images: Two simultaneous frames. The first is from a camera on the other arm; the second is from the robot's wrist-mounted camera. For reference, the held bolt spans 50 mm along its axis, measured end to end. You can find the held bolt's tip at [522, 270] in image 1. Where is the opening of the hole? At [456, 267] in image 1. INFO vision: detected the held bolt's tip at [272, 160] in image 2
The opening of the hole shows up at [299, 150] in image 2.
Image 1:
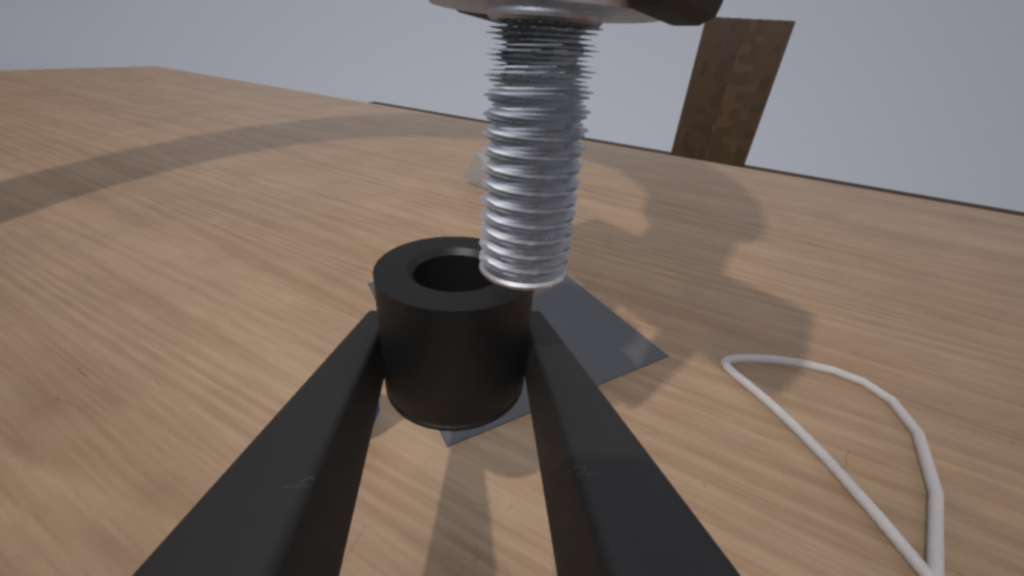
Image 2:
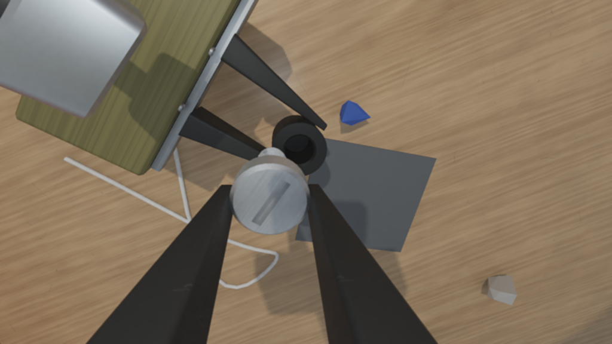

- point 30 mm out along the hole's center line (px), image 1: [455, 109]
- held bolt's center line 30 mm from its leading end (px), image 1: [539, 83]
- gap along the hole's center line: 5.4 mm
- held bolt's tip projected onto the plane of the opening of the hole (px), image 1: [520, 296]
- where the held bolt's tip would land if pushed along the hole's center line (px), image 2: [272, 157]
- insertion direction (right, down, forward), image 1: [-0.07, 0.86, 0.50]
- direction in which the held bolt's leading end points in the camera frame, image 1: [-0.07, 0.86, 0.50]

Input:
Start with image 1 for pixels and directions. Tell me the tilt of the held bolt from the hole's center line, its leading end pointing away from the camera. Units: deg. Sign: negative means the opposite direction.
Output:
0

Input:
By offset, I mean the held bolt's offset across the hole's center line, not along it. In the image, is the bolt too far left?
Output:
No

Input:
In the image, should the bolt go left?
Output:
Yes

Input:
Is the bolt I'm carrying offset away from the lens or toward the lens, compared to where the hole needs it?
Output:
It's offset toward the lens.

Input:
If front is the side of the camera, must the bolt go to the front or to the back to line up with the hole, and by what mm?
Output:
To the back, 10.3 mm.
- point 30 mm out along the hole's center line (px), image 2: [305, 168]

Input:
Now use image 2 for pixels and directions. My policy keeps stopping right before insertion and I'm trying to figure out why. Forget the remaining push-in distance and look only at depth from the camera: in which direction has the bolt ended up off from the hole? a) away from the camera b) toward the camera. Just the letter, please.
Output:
a

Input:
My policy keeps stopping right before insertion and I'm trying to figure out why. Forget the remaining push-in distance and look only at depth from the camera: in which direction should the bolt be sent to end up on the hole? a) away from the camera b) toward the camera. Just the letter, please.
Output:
b
